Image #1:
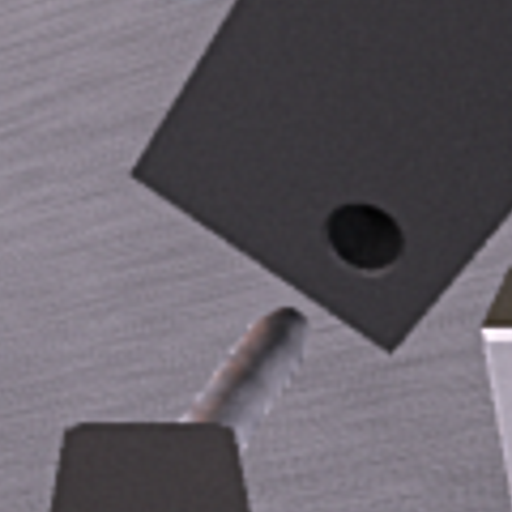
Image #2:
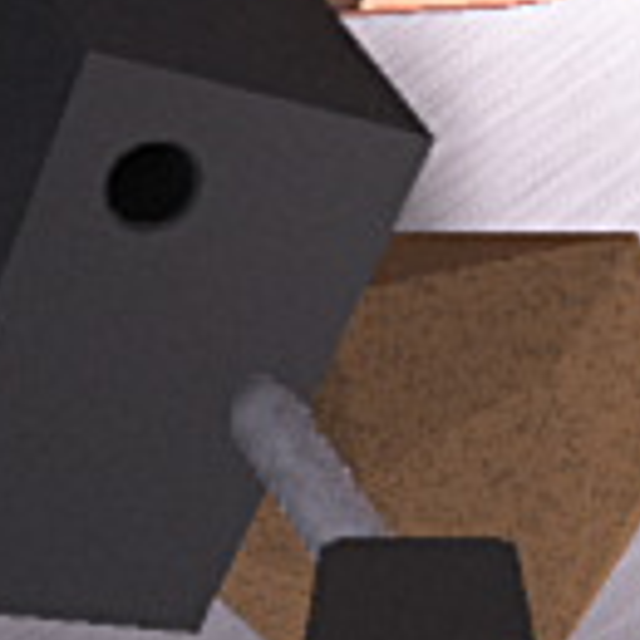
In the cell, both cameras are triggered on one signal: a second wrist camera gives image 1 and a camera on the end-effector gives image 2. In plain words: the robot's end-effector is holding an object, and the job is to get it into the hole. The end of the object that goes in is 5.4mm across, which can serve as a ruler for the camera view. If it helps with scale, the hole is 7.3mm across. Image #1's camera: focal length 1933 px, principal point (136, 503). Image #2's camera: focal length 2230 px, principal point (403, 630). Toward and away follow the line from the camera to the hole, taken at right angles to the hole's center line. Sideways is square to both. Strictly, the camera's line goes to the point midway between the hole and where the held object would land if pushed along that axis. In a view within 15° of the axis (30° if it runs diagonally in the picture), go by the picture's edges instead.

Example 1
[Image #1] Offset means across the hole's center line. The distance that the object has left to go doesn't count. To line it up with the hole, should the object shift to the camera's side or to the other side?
the other side
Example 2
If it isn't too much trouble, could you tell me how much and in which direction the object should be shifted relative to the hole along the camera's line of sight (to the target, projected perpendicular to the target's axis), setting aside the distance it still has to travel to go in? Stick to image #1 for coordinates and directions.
5 mm away from the camera
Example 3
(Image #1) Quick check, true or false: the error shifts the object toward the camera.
True
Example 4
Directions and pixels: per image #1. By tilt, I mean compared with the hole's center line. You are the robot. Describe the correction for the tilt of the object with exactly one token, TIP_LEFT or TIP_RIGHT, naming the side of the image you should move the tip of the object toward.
TIP_LEFT
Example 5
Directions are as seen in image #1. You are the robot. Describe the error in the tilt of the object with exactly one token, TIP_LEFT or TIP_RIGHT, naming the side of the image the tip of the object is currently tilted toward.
TIP_RIGHT
